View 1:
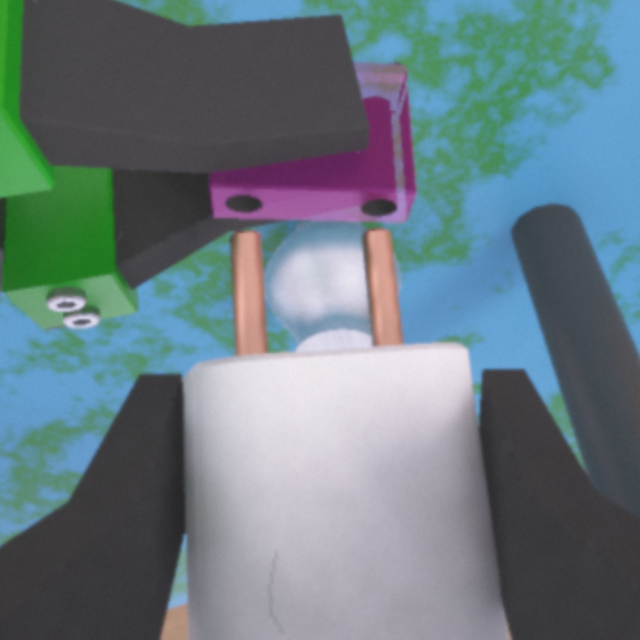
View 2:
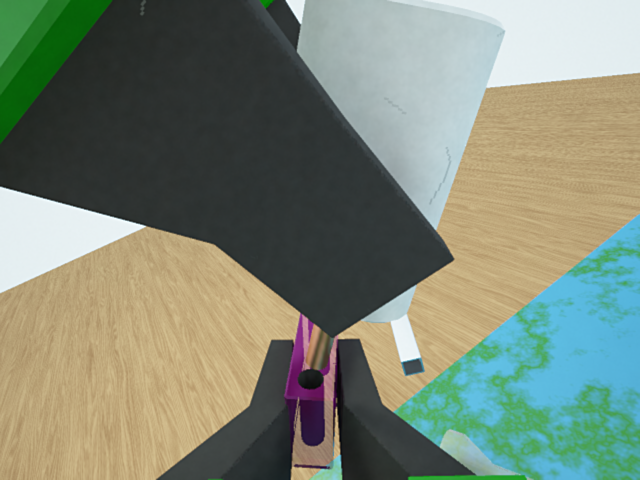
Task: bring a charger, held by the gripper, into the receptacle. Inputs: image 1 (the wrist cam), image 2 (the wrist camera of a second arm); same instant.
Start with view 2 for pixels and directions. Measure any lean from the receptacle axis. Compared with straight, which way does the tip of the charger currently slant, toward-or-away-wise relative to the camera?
Toward the camera

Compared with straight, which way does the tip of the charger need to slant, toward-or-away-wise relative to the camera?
Away from the camera

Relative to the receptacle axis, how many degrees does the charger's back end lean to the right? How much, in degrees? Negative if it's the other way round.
+12

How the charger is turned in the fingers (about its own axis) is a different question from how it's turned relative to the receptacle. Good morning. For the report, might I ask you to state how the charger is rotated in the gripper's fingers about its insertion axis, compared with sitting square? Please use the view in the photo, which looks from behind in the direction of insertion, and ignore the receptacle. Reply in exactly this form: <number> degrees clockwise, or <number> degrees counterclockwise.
16 degrees clockwise

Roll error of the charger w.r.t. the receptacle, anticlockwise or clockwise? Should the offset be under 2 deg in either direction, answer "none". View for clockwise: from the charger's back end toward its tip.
clockwise
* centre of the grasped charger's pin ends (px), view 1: (312, 232)
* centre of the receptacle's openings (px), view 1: (312, 205)
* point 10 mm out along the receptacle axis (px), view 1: (312, 271)
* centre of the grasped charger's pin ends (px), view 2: (326, 335)
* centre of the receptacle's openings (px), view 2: (315, 344)
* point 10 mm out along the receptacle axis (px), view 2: (314, 308)
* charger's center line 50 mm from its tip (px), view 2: (388, 93)
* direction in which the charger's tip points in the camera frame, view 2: [-0.19, 0.89, 0.41]
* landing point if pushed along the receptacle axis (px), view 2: (327, 344)
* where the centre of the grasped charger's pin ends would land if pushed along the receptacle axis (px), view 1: (311, 214)

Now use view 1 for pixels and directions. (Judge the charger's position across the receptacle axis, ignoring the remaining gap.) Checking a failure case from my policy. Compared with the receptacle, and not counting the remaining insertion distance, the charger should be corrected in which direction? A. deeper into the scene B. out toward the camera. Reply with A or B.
B

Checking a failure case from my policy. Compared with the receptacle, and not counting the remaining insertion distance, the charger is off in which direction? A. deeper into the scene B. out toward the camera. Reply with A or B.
A
